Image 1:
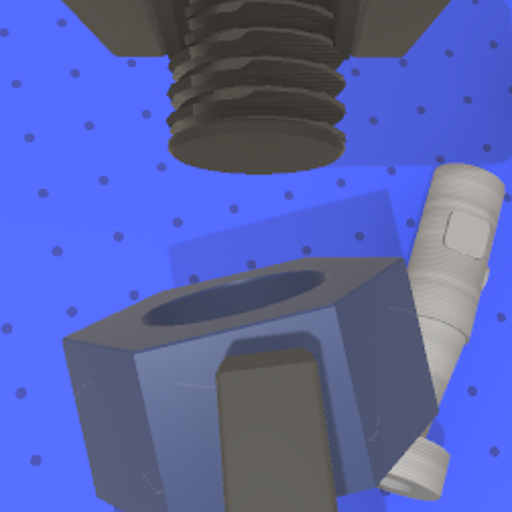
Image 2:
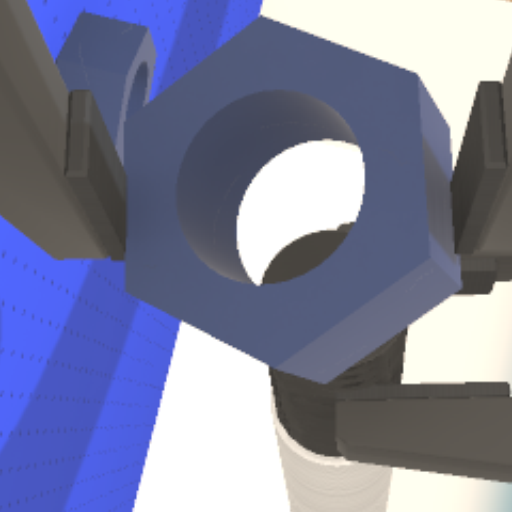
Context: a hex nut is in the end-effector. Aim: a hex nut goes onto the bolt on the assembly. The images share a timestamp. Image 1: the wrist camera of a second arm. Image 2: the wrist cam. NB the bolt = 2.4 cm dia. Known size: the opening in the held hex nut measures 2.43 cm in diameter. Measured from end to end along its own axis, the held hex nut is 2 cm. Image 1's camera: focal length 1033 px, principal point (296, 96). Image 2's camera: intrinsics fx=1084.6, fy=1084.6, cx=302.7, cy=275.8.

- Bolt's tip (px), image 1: (256, 155)
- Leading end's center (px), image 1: (234, 296)
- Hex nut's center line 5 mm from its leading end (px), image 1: (243, 335)
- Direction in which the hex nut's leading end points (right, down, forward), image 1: [-0.22, -0.98, 0.01]
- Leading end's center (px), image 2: (318, 224)
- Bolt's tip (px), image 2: (334, 294)
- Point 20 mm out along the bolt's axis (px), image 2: (332, 234)
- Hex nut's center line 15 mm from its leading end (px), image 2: (282, 196)
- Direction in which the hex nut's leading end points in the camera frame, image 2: [0.31, 0.18, 0.93]
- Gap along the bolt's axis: 17.9 mm
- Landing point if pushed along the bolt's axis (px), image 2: (320, 279)
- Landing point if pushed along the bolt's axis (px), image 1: (236, 158)
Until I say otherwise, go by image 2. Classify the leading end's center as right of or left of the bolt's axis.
Left
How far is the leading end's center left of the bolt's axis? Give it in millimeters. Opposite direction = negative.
1.9
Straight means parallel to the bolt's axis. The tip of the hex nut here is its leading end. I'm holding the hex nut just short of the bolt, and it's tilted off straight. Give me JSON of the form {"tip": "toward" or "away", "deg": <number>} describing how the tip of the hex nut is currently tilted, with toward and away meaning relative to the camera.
{"tip": "away", "deg": 13}
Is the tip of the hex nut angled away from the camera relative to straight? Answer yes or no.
yes
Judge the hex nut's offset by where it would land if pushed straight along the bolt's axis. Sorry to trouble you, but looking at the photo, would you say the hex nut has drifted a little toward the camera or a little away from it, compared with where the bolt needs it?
away
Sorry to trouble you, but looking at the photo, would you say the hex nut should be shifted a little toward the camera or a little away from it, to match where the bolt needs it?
toward
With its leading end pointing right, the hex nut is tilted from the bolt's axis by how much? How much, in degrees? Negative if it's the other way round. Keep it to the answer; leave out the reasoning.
17
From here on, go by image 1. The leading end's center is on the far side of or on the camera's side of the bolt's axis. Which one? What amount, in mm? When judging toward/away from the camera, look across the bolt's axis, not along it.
2.0 mm to the far side
